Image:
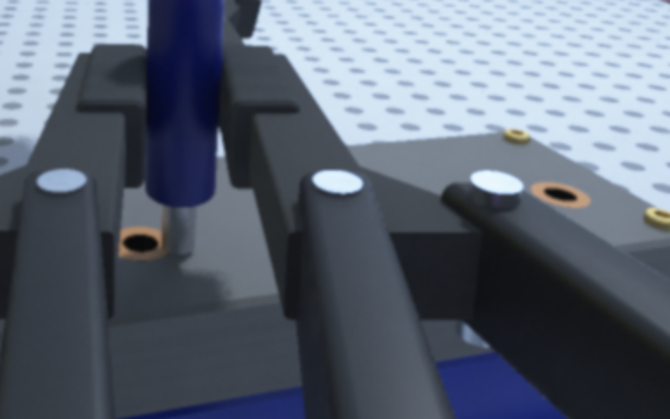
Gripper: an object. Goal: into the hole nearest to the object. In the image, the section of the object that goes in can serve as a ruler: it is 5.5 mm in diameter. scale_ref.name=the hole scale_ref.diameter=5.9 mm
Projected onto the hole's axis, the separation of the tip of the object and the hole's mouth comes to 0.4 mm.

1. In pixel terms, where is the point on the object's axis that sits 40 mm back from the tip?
(185, 11)

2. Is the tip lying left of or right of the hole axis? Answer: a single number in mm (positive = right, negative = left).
6.0

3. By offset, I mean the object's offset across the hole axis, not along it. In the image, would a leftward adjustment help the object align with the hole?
Yes

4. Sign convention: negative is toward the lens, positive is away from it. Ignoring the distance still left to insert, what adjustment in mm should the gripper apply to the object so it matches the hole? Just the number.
1.6

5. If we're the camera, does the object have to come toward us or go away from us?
away from us

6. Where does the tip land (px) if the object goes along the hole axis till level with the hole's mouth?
(178, 250)

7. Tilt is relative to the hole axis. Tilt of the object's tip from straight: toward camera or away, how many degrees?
Away, 6°

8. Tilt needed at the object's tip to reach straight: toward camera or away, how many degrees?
Toward, 6°

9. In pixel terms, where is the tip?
(178, 248)

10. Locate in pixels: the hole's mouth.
(140, 243)

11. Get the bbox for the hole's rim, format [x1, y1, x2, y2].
[122, 233, 159, 253]
